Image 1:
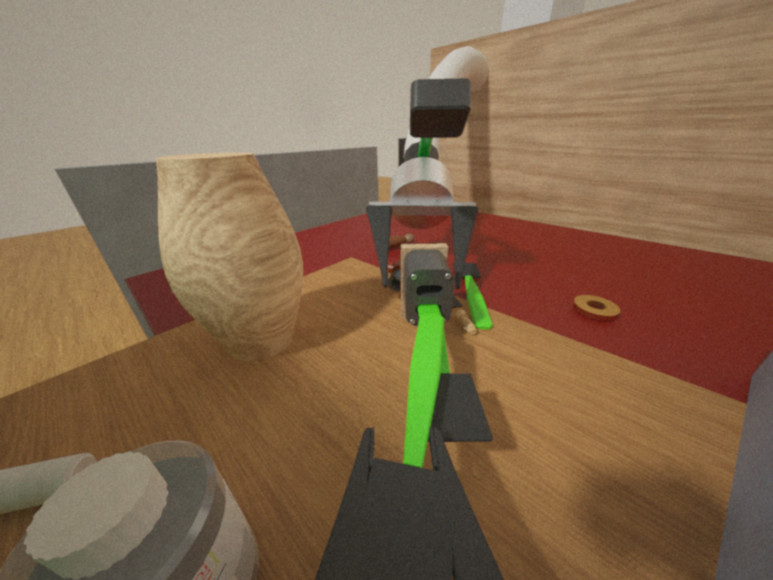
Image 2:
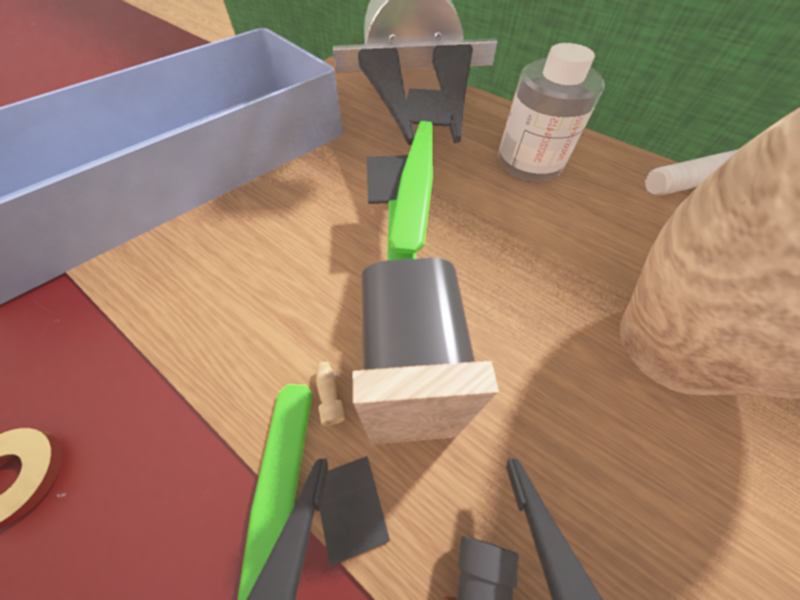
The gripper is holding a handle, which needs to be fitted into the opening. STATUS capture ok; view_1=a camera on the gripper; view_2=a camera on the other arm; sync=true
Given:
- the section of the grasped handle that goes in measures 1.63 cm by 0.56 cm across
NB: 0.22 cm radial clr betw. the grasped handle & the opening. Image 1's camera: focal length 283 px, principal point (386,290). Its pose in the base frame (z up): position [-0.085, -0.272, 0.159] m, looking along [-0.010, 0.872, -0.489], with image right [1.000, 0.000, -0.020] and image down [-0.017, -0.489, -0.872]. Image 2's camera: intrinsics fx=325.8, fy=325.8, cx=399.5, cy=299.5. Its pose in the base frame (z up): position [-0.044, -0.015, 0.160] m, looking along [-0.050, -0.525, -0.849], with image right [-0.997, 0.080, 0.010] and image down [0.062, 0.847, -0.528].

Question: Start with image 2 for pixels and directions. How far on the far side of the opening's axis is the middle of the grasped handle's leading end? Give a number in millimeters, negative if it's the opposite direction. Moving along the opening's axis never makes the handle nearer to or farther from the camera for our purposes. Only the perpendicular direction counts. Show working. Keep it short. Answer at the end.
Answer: Image 2: leading end at (405,250), opening at (408,287)
Image 1: leading end at (432,315), opening at (429,290)
Let g be the gap along the axis, d the offset away from image 2's camera, and s the offset to the right in image 2
s ≈ 0.5 mm
In image 2 it looks 16.6 mm out along the axis: 0.83 g - 0.56 d = 16.6
In image 1 it looks 16.8 mm out along the axis: 0.51 g + 0.8 d - 0.32 s = 16.8
Solving: g = 24.0 mm, d = 5.9 mm
Answer: 5.9

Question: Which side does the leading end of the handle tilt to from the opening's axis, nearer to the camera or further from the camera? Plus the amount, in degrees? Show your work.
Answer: Leading end at (405,250)
50 mm back along its center line: (416,178)
If it were straight, that would be at (396,178)
The difference has a component of 1.8 px further from the camera
At about 1.58 px/mm, that's 1.8 / 1.58 = 1.1 mm
Its back end leans asin(1.1 / 50) = 1° that way, so its leading end points nearer to the camera
Answer: nearer, 1 degree

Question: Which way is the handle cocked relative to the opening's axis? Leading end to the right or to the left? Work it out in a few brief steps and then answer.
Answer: Leading end at (405,250)
50 mm back along its center line: (416,178)
If it were straight, that would be at (396,178)
The difference has a component of 19.8 px to the right
At about 1.89 px/mm, that's 19.8 / 1.89 = 10.5 mm
Its back end leans asin(10.5 / 50) = 12° that way, so its leading end points to the left
Answer: left

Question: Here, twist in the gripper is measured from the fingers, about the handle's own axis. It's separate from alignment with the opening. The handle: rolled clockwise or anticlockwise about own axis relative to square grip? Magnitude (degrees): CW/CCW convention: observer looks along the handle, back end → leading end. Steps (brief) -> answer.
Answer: Across its leading end, its midline runs from (394,249) to (415,251)
Square in the fingers, that would run from (394,249) to (415,251)
So it's rolled about 0°
Answer: 0 degrees

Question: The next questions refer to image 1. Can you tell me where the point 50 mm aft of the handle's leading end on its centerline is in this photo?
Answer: (425,367)

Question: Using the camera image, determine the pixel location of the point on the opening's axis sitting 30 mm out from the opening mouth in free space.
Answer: (435,313)

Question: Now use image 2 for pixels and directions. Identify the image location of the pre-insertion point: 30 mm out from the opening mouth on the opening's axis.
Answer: (401,231)

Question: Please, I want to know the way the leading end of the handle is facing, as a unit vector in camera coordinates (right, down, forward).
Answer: [-0.13, 0.84, -0.53]

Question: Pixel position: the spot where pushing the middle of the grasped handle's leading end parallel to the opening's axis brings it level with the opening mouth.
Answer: (410,295)

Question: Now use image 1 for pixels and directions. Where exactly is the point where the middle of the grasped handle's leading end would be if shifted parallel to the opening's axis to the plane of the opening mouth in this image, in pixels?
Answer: (427,297)

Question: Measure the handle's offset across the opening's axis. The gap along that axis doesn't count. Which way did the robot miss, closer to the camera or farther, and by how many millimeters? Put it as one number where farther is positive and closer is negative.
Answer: +5.4 mm

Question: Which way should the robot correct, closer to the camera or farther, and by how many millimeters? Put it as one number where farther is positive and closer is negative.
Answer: -5.4 mm
